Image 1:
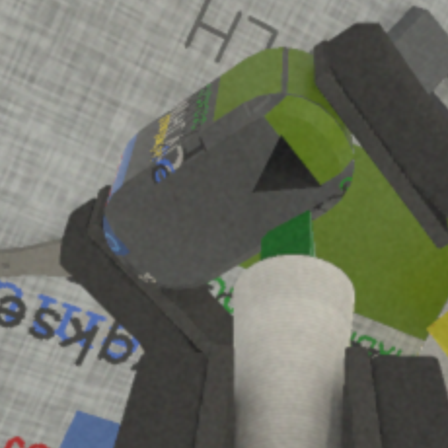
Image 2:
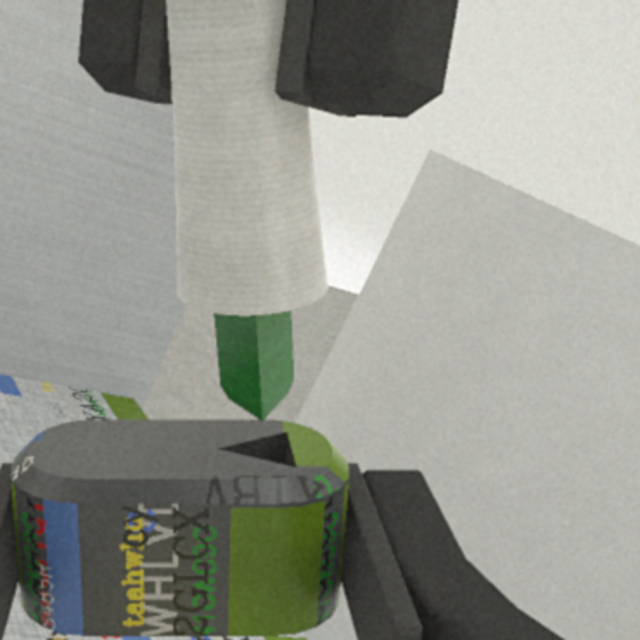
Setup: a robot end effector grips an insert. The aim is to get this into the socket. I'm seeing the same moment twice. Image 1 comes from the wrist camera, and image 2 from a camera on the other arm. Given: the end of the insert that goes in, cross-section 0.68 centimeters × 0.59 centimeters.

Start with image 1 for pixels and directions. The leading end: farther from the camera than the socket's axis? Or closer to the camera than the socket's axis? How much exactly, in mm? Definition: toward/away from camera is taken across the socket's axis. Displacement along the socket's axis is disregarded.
farther, 4.0 mm
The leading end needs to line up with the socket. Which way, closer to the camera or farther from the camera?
closer
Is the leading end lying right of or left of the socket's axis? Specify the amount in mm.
right, 1.4 mm
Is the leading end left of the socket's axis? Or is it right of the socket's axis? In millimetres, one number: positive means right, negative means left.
1.4
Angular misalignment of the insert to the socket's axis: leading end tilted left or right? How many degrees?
right, 1 deg
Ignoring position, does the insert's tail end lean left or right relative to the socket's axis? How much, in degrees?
left, 1 deg
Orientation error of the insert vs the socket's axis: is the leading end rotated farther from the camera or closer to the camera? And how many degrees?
closer, 8 deg
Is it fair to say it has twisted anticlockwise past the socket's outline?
No
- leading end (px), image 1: (296, 229)
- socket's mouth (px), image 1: (285, 171)
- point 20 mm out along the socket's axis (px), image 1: (282, 265)
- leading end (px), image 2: (259, 404)
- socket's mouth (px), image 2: (266, 448)
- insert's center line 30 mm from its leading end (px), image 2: (236, 52)
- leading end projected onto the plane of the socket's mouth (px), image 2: (257, 467)
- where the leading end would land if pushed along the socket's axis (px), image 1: (296, 202)
